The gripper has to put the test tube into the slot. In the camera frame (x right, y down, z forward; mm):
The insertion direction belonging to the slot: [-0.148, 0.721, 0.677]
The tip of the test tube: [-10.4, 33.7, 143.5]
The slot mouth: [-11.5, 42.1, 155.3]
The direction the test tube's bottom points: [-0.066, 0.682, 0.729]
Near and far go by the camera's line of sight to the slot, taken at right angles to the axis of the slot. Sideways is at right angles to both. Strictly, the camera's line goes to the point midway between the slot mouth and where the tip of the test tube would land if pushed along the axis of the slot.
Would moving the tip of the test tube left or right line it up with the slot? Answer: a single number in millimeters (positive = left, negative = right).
-0.8

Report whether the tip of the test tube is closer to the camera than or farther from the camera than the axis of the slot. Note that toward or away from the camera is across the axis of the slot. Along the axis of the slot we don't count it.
closer

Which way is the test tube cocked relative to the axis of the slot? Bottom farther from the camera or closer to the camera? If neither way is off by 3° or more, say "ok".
farther

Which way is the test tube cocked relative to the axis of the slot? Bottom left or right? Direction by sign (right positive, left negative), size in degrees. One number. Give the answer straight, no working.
4.3
